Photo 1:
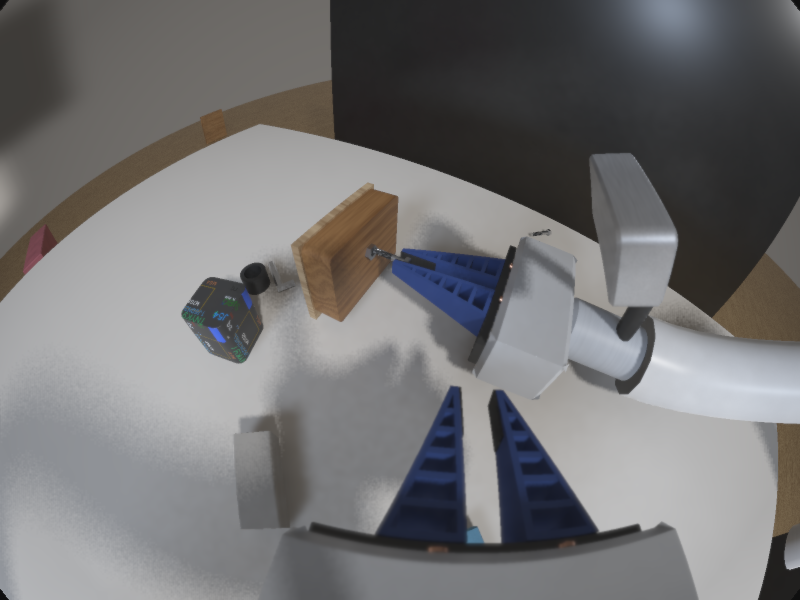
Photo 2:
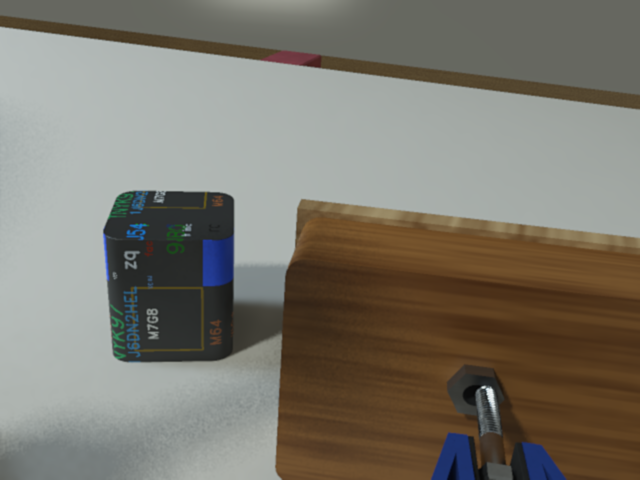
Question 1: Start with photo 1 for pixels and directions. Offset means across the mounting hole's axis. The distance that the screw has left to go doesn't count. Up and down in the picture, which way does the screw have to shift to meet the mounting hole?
Down

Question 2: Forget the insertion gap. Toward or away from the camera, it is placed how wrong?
Too far away from the camera

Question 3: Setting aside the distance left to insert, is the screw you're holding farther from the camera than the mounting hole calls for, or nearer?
Farther

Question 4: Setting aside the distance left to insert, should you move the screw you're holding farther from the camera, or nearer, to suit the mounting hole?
Nearer
